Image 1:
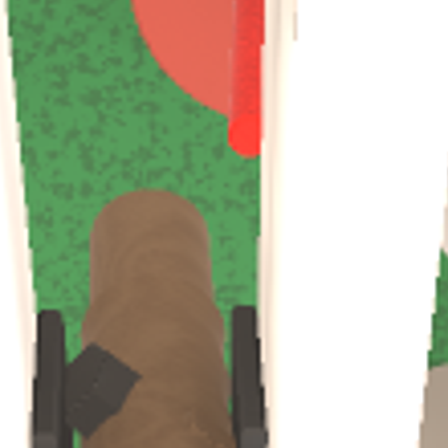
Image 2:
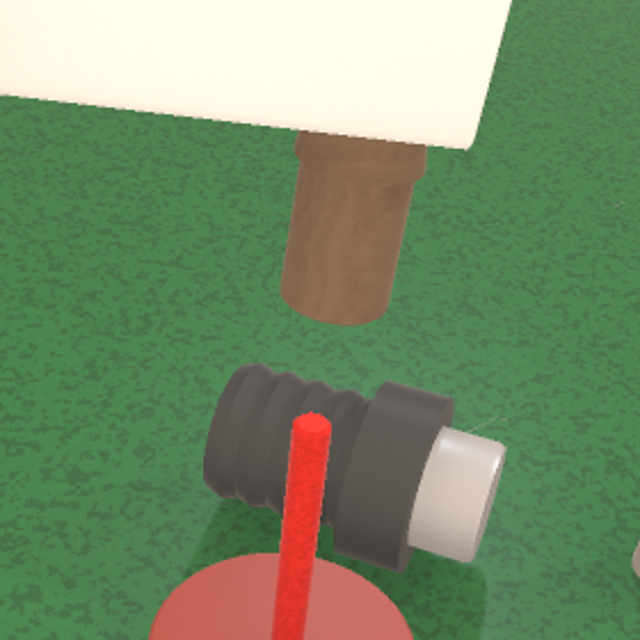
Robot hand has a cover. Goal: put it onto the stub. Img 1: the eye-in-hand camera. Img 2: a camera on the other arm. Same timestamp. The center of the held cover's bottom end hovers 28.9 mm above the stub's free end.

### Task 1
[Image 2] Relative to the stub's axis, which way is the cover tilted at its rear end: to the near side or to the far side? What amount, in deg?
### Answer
Far side, 5°

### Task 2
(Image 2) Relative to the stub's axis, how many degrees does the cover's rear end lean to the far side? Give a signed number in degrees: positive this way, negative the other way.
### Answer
+5

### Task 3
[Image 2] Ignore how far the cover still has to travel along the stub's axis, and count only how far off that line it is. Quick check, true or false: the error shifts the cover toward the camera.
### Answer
True

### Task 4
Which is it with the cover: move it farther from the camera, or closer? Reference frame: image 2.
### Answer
Move it farther from the camera, 11.2 mm.

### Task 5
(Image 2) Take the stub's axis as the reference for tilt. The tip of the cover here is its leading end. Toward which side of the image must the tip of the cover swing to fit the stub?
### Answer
Right

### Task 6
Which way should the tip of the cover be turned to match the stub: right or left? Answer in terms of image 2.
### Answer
Right
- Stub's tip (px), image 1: (249, 138)
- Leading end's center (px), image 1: (149, 239)
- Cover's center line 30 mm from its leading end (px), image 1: (155, 405)
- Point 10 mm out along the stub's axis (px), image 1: (249, 174)
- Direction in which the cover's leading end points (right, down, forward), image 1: [-0.04, -0.70, 0.71]
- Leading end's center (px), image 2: (333, 298)
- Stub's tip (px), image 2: (312, 422)
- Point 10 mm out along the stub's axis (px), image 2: (319, 366)
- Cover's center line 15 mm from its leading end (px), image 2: (354, 185)
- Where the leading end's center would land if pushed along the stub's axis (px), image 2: (312, 474)
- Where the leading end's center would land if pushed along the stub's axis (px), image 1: (161, 127)

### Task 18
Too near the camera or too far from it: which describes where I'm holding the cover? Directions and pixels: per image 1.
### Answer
Too near the camera.

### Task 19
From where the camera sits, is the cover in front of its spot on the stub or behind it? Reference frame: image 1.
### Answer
in front
